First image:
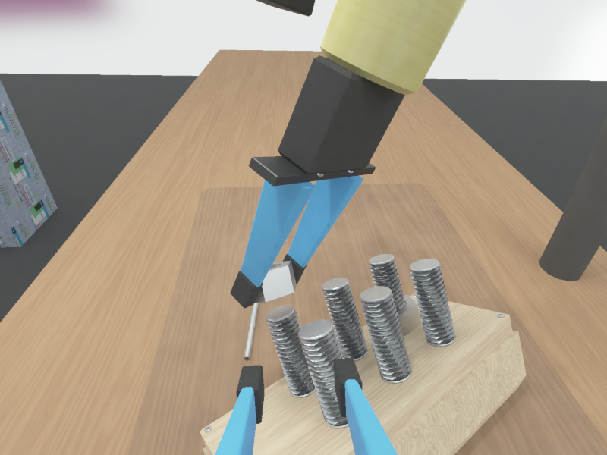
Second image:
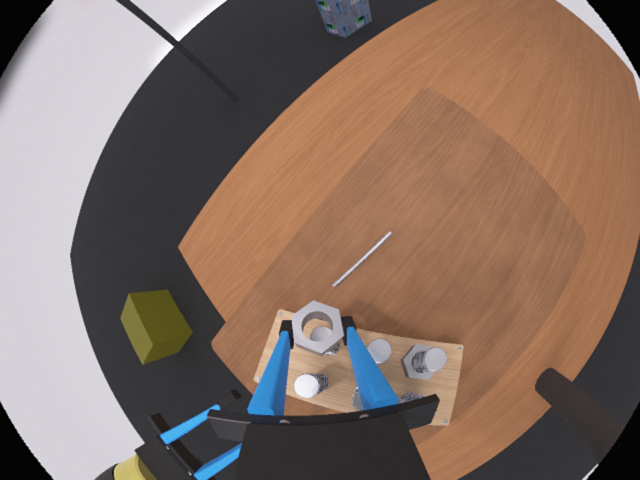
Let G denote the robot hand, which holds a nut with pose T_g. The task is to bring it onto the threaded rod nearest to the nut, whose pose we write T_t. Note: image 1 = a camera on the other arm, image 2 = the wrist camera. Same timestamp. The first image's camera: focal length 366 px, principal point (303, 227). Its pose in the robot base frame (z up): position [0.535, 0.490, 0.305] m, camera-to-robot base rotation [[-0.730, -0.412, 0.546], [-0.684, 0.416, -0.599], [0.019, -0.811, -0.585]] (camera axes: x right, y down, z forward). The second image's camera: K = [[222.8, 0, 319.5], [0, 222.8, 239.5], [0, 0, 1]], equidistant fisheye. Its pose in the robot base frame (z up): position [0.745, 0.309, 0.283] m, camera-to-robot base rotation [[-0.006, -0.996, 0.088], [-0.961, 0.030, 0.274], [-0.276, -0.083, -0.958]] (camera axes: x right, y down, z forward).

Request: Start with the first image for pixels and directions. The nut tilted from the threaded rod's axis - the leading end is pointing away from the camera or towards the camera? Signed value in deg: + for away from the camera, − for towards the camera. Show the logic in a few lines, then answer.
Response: If it were straight, the nut would be seen about 71° from end-on
It's seen about 78° from end-on
Its rear end leans 78 - 71 = 7° away from the camera, so its leading end points towards the camera
Final answer: -7
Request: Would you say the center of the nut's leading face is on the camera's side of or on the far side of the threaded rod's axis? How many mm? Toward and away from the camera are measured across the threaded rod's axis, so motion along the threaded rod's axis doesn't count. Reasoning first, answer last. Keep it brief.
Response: The first image: leading end at (270, 294), threaded rod at (280, 312)
The second image: leading end at (317, 331), threaded rod at (321, 337)
Let g be the gap along the axis, d the offset away from the first image's camera, and s the offset to the right in the first image
s ≈ -2.8 mm
In the first image it looks 14.5 mm out along the axis: 0.92 g + 0.38 d = 14.5
In the second image it looks 0.9 mm across the axis (right is positive): 0.99 d + 0.15 s = 0.9
Solving: g = 15.2 mm, d = 1.3 mm
Final answer: 1.3 mm to the far side
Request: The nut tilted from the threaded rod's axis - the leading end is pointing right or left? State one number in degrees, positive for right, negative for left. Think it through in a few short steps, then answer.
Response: Leading end at (270, 294)
10 mm back along its center line: (267, 281)
If it were straight, that would be at (266, 282)
The difference has a component of 1.2 px right
At about 1.36 px/mm, that's 1.2 / 1.36 = 0.9 mm
Its rear end leans asin(0.9 / 10) = 5° that way, so its leading end points left
Final answer: -5
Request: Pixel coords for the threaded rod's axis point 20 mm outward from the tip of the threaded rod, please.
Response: (272, 287)
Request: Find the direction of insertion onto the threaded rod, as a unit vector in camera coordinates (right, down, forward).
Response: [0.27, 0.94, 0.19]
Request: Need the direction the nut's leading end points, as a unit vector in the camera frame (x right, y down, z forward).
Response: [0.21, 0.98, 0.05]
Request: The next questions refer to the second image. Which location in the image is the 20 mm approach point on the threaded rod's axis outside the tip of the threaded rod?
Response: (318, 333)
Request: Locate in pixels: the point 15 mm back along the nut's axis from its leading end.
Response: (317, 327)
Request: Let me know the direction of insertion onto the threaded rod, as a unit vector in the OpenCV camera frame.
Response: [0.16, 0.56, 0.82]
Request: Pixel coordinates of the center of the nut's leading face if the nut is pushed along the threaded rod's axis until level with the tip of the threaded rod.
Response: (320, 334)
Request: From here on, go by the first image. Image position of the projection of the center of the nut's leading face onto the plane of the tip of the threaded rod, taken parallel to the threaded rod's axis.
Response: (276, 312)
